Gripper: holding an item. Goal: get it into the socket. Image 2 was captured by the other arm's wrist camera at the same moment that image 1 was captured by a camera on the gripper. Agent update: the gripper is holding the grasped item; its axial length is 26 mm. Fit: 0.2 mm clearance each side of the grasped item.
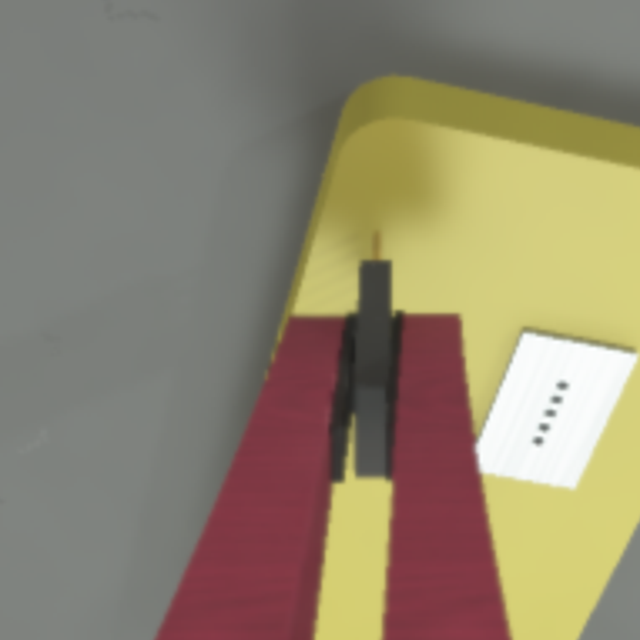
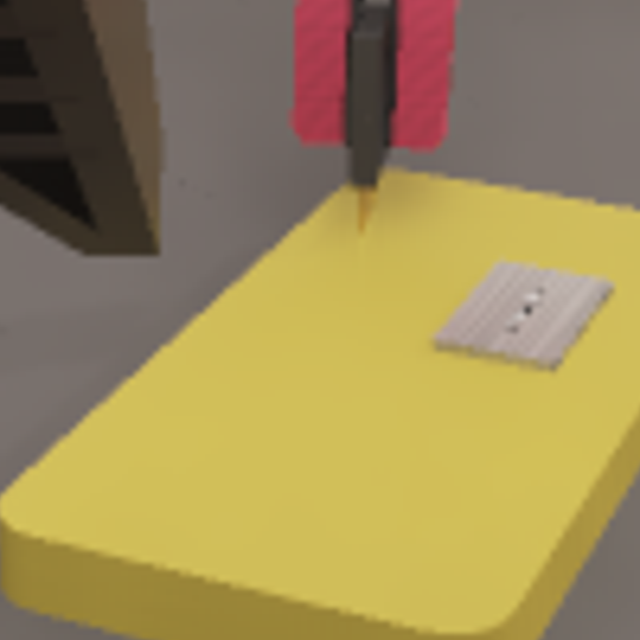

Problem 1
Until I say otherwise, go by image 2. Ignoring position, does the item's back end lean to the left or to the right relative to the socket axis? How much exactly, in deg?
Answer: Left, 0.1°
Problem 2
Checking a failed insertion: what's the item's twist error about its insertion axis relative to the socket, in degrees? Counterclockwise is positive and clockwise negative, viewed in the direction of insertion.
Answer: 13.9°
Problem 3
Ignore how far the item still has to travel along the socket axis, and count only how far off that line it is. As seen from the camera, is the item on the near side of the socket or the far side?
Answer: far
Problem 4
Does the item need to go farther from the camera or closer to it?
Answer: Closer to the camera, by 25.4 mm.
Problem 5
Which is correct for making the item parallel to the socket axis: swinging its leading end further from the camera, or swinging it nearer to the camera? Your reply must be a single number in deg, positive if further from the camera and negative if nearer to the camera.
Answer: 0.0
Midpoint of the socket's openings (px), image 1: (550, 414)
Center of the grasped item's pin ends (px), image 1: (377, 268)
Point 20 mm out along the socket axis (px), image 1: (563, 542)
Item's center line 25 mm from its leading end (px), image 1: (371, 427)
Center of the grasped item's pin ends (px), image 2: (366, 216)
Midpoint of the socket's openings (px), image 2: (525, 309)
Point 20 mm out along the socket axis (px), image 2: (537, 147)
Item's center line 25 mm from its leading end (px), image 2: (373, 26)
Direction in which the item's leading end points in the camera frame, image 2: [-0.02, 0.91, 0.42]
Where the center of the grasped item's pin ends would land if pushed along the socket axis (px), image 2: (366, 217)
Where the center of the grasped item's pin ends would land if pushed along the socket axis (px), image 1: (377, 267)
